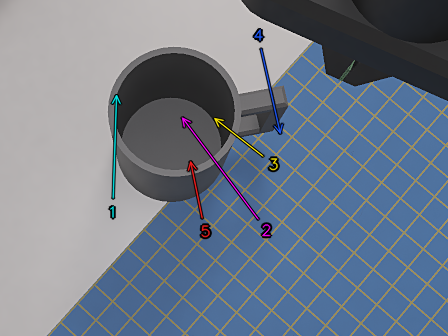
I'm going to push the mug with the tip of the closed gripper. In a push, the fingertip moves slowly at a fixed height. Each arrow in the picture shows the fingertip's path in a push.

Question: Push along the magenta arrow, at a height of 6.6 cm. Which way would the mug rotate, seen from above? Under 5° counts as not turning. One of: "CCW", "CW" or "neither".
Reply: neither
